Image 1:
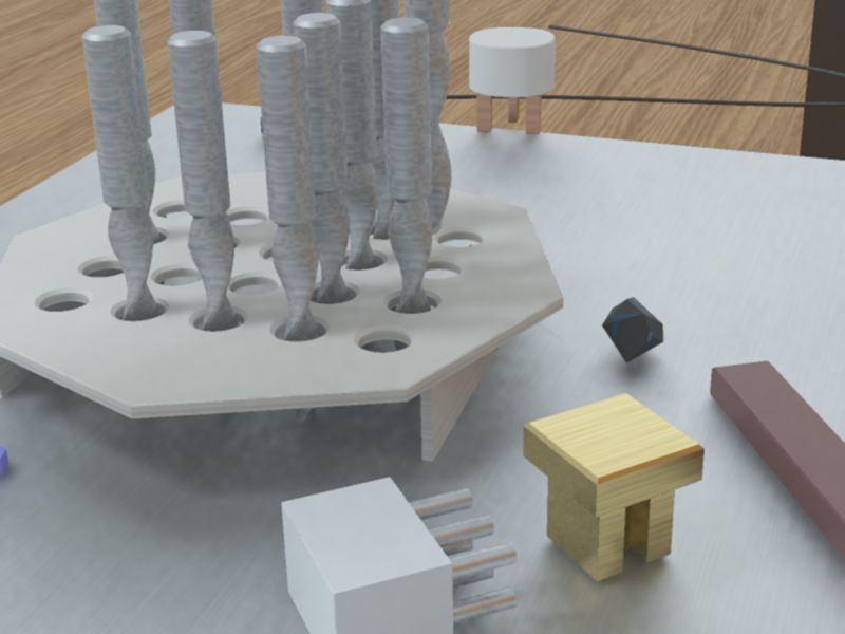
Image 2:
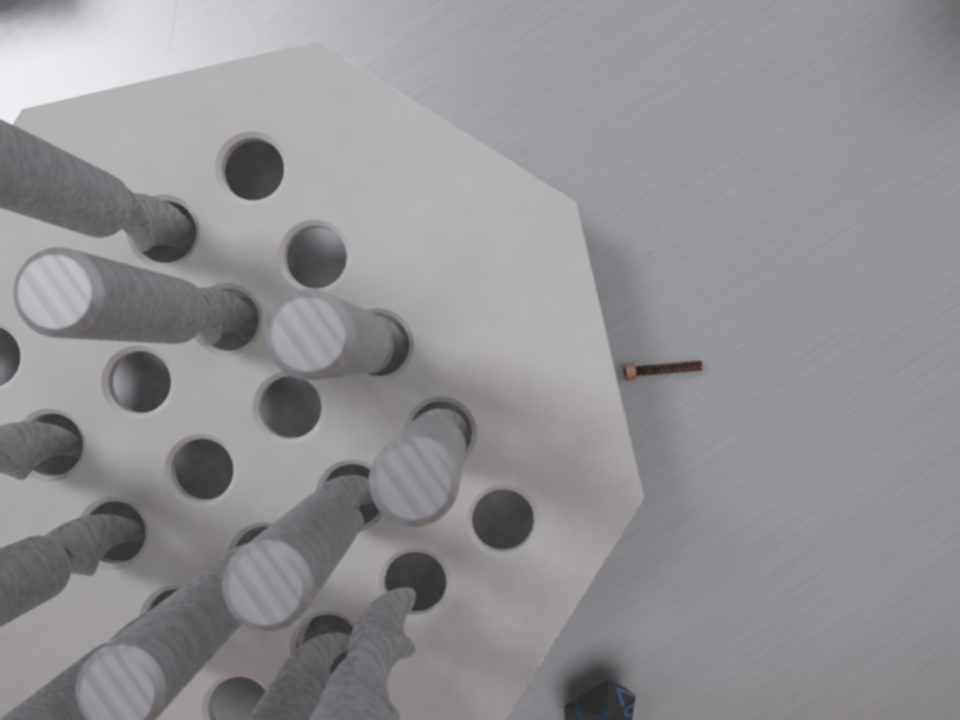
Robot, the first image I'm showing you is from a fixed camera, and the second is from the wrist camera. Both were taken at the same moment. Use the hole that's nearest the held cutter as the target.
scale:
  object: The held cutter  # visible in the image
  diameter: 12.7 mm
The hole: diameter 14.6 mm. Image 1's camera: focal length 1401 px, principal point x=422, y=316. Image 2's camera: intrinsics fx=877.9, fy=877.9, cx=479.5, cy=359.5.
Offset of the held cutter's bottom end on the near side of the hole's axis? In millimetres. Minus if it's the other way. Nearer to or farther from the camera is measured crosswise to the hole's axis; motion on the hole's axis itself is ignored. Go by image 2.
-2.9
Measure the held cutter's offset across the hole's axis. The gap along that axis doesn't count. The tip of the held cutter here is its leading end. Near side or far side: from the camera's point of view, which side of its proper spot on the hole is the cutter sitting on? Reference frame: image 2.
Far side
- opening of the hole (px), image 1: x=437, y=267
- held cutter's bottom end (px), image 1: x=431, y=227
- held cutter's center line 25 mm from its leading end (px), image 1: x=429, y=147
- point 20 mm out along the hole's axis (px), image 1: x=436, y=206
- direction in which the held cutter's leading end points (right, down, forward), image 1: [0.02, 0.90, 0.44]
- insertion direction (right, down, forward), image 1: [0.02, 0.90, 0.44]
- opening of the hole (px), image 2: x=414, y=584
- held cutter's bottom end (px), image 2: x=393, y=611
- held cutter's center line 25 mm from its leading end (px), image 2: x=380, y=649
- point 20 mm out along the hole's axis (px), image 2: x=407, y=609
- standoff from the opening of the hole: 14.7 mm
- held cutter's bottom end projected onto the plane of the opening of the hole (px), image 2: x=400, y=592
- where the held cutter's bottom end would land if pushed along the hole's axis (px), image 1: x=432, y=272
